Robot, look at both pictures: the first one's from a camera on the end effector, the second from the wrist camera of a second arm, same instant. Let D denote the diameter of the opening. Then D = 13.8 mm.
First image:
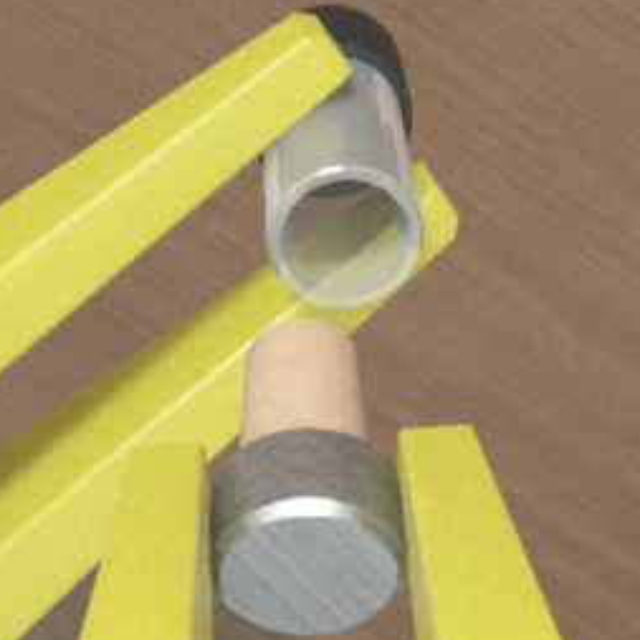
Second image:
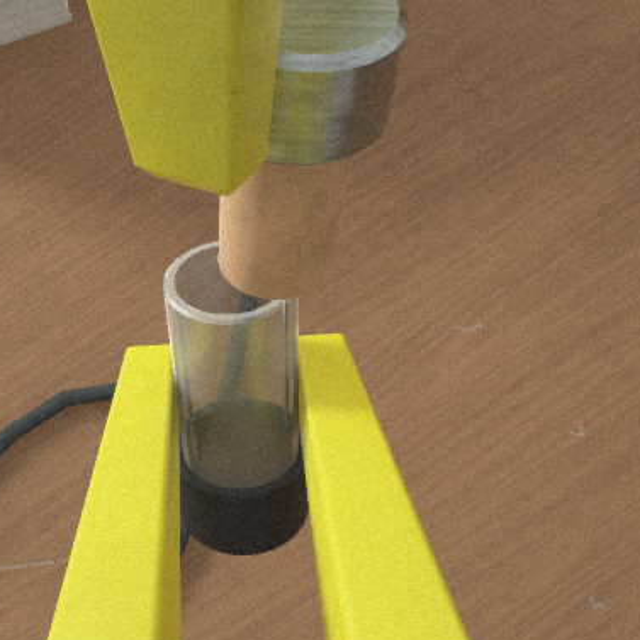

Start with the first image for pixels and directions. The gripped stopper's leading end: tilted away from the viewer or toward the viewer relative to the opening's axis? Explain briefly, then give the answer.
Leading end at (301, 364)
30 mm back along its center line: (308, 575)
If it were straight, that would be at (312, 541)
The difference has a component of 35.7 px away from the viewer
At about 8.62 px/mm, that's 35.7 / 8.62 = 4.1 mm
Its tail end leans asin(4.1 / 30) = 8° that way, so its leading end points toward the viewer
=> toward
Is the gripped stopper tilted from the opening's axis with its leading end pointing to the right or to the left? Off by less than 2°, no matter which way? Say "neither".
neither
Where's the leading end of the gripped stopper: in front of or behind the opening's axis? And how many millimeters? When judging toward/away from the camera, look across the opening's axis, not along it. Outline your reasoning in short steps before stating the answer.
The first image: leading end at (301, 364), opening at (345, 240)
The second image: leading end at (272, 261), opening at (230, 278)
Let g be the gap along the axis, d the offset away from the first image's camera, and s the offset to the right in the first image
s ≈ -5.7 mm
In the first image it looks 11.9 mm out along the axis: 0.46 g + 0.89 d + 0.03 s = 11.9
In the second image it looks 1.4 mm out along the axis: 0.79 g - 0.31 d + 0.53 s = 1.4
Solving: g = 9.1 mm, d = 8.9 mm
=> behind, 8.9 mm
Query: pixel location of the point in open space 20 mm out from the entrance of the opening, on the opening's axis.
(357, 338)
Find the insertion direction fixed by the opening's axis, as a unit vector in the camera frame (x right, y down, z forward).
[0.02, -0.62, 0.78]
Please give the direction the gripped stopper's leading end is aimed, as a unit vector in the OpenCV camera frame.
[0.03, -0.73, 0.69]
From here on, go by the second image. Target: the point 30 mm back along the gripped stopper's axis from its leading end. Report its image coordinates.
(304, 5)
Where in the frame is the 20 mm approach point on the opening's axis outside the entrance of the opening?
(221, 132)
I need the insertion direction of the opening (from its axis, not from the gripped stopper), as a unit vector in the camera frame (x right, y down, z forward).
[0.09, 0.70, 0.70]
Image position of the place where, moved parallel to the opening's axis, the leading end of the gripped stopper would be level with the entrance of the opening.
(274, 325)
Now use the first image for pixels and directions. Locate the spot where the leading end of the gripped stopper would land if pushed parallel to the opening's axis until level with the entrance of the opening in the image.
(298, 319)
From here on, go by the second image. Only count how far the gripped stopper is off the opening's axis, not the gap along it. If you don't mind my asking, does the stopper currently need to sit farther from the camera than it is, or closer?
farther
